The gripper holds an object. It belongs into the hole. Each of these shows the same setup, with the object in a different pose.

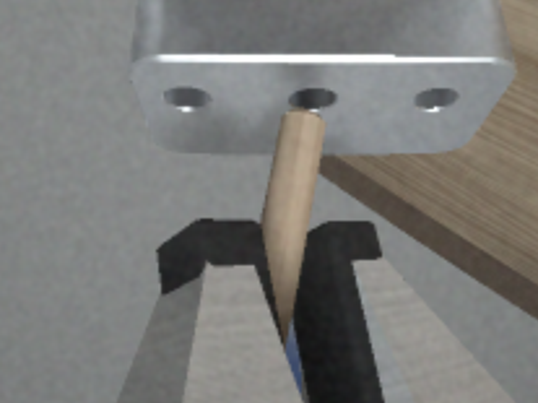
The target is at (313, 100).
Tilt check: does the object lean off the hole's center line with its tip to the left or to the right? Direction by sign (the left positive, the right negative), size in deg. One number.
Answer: -11.2

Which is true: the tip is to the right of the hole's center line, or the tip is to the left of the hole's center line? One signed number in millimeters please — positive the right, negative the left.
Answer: -1

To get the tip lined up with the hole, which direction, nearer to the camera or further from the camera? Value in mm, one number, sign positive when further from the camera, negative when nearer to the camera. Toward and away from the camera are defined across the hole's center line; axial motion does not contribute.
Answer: +2

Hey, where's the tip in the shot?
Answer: (304, 114)

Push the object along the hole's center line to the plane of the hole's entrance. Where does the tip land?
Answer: (304, 94)

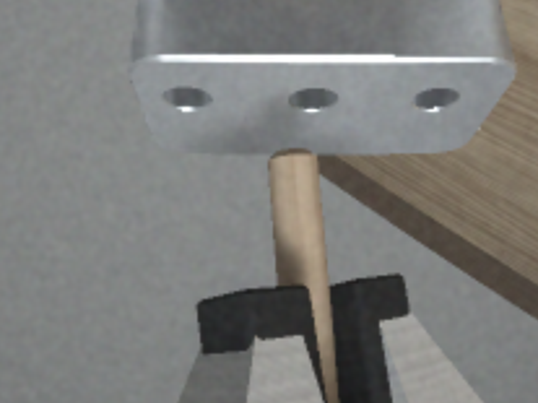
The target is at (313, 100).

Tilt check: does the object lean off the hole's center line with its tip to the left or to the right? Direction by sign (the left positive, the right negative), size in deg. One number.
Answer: +3.6

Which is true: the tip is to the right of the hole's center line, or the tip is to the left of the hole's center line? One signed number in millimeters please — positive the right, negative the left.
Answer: -3

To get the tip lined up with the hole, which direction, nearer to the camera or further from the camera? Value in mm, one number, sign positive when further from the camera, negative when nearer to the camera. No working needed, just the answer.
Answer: +6

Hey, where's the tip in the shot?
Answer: (291, 151)

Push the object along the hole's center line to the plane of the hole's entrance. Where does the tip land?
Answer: (290, 77)

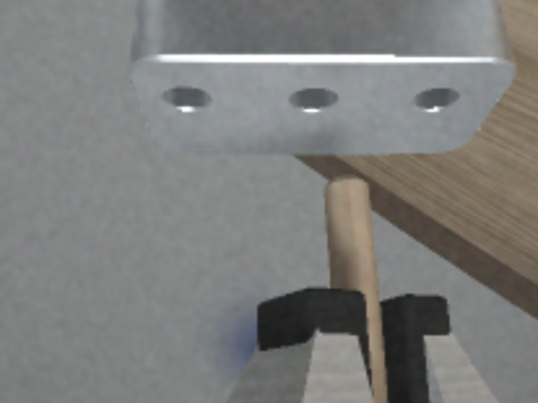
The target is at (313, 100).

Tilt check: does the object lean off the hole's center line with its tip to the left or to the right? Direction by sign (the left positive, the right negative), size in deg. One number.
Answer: +2.1

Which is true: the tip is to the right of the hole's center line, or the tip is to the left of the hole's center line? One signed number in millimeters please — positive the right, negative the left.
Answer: +4

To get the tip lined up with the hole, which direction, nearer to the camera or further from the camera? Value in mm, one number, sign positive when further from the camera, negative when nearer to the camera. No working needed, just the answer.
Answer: -3

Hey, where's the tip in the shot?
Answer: (345, 181)

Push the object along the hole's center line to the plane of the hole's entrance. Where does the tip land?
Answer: (341, 109)

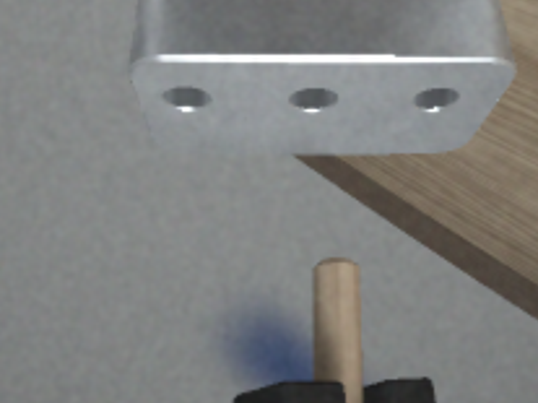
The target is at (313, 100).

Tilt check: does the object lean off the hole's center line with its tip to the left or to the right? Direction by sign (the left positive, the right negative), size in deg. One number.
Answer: -0.8

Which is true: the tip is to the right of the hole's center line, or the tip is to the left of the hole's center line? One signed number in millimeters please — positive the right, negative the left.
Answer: +2

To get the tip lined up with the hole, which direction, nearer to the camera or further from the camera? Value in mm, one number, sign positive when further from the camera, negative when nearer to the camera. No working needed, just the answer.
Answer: -3

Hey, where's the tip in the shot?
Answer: (336, 261)

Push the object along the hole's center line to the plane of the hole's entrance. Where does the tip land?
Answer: (329, 109)

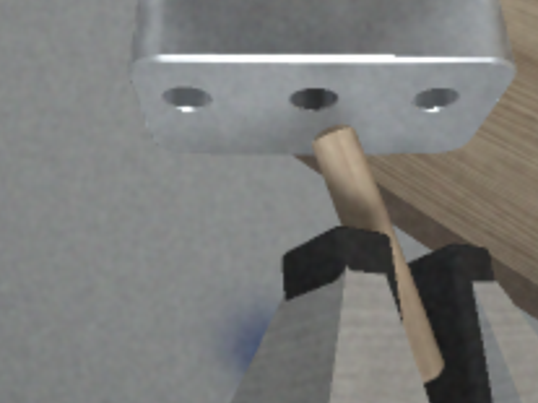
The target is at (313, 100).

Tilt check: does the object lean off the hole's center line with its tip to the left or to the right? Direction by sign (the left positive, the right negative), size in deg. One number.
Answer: +17.9

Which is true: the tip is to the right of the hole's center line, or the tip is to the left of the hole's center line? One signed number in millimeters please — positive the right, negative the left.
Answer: +2

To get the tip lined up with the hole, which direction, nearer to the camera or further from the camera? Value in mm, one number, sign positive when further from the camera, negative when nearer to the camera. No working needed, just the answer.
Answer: +3

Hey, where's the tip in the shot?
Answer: (330, 130)

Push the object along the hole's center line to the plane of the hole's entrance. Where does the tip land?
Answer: (328, 90)
